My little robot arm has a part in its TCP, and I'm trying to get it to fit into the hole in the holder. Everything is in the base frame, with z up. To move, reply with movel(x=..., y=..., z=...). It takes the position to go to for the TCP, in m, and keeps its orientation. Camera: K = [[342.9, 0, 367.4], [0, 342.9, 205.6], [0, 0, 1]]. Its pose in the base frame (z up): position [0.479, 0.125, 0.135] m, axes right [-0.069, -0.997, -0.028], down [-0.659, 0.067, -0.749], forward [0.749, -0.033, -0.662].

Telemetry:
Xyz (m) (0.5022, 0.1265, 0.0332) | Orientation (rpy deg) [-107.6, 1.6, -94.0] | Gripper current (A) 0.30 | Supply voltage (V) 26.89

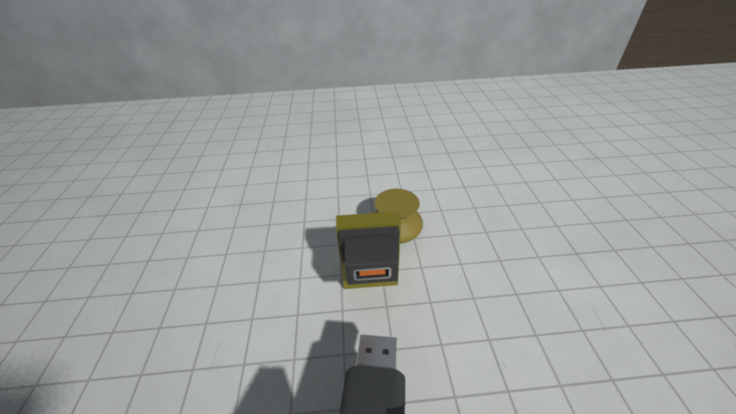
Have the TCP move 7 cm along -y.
movel(x=0.5022, y=0.0565, z=0.0332)
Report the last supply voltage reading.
26.89 V
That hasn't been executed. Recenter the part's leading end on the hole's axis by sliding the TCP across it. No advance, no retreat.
movel(x=0.5022, y=0.1265, z=0.0367)
